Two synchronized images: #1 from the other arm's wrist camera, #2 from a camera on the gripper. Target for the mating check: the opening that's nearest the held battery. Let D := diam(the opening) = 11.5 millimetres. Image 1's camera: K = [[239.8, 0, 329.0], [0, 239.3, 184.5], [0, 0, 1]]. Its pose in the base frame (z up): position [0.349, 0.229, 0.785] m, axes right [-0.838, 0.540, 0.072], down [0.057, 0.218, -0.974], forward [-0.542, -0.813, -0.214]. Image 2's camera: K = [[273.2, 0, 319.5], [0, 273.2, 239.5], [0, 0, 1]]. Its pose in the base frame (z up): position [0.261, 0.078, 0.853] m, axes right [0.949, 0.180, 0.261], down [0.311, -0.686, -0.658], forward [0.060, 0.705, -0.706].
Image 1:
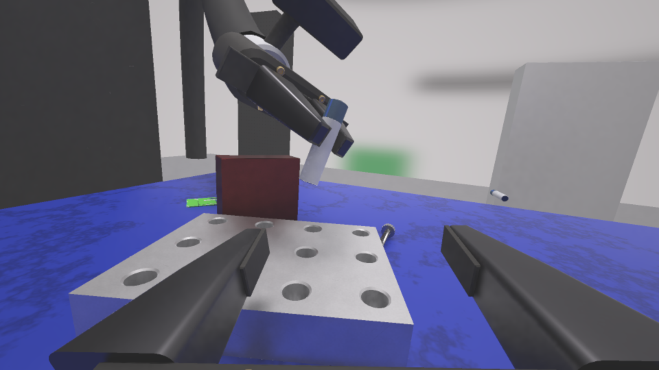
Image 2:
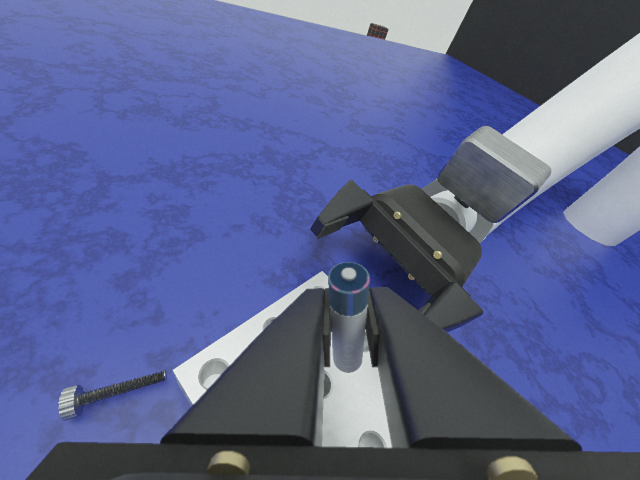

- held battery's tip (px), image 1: [308, 182]
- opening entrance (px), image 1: [306, 251]
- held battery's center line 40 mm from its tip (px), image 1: [336, 110]
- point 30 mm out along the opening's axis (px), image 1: [309, 199]
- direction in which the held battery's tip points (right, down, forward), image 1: [-0.37, 0.93, 0.06]
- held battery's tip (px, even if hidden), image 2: [347, 358]
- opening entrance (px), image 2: [319, 383]
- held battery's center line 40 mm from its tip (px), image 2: [348, 286]
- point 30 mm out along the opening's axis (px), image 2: [340, 361]
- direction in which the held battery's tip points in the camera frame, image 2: [0.06, 0.75, 0.66]
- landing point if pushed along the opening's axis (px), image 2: [319, 388]
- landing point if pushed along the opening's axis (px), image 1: [304, 250]

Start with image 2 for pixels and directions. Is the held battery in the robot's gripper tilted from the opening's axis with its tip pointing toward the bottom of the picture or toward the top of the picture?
down

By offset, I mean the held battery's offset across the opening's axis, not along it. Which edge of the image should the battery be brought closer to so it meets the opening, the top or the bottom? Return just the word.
top

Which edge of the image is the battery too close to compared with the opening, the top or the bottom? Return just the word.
bottom

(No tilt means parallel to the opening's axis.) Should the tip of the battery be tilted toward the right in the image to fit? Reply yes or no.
no
